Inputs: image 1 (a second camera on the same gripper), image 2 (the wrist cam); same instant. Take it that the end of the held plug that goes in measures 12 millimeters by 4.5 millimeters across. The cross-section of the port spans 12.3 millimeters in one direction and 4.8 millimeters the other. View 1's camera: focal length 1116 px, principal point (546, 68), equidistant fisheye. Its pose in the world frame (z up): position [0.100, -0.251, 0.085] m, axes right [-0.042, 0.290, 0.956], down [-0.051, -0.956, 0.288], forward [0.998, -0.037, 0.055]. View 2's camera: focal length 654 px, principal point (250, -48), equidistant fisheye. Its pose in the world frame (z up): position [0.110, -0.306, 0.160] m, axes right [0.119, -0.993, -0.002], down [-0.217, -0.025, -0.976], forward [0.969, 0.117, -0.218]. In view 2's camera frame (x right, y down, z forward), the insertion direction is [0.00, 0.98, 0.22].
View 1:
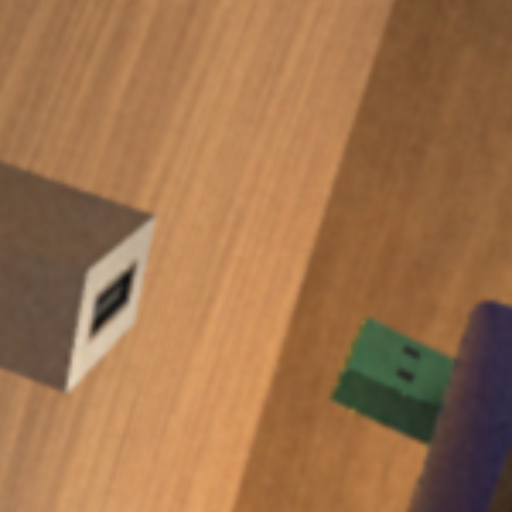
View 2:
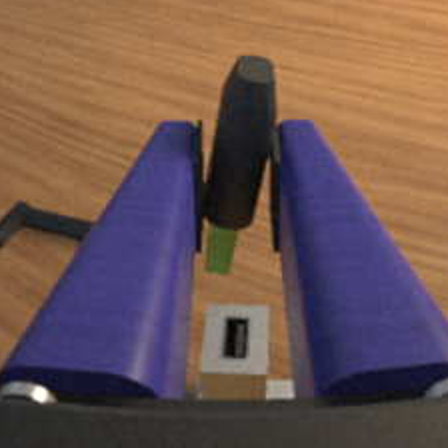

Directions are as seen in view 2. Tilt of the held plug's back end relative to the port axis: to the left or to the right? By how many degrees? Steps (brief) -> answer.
Leading end at (217, 254)
30 mm back along its center line: (245, 117)
If it were straight, that would be at (213, 115)
The difference has a component of 32.6 px to the right
At about 6.01 px/mm, that's 32.6 / 6.01 = 5.4 mm
Its back end leans asin(5.4 / 30) = 10° that way, so its leading end points to the left
Final answer: 10° right
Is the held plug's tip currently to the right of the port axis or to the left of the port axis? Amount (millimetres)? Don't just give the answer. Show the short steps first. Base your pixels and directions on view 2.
Leading end at (217, 254), port at (235, 337)
Gap along the axis ≈ 25.3 mm
Pushed straight in, it lands at (220, 343)
Its miss has a component of 15.3 px to the left
Scale that way ≈ 4.81 px/mm
Offset = 15.3 / 4.81 = 3.2 mm
Final answer: 3.2 mm left
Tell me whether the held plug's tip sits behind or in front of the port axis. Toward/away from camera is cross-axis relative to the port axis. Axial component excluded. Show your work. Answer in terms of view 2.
View 2: leading end at (217, 254), port at (235, 337)
View 1: leading end at (347, 355), port at (113, 299)
Let g be the gap along the axis, d the offset away from view 2's camera, and s the offset to the right in view 2
s ≈ -3.2 mm
In view 2 it looks 16.2 mm out along the axis: 0.69 g + 0.73 d + 0.01 s = 16.2
In view 1 it looks 23.7 mm out along the axis: 0.97 g + 0.22 d + 0.12 s = 23.7
Solving: g = 25.2 mm, d = -1.6 mm
Final answer: In front
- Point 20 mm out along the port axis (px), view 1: (294, 359)
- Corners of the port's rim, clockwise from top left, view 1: (96, 297), (136, 261), (128, 300), (88, 340)
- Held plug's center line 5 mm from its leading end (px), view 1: (392, 377)
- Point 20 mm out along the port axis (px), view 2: (234, 269)
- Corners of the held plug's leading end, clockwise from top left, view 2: (206, 233), (229, 236), (229, 276), (204, 272)
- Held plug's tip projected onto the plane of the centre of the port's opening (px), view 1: (112, 278)
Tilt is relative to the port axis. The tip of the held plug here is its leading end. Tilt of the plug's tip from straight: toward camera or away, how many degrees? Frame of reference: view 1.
Toward, 5°
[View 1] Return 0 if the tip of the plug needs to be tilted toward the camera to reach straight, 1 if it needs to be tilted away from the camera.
1
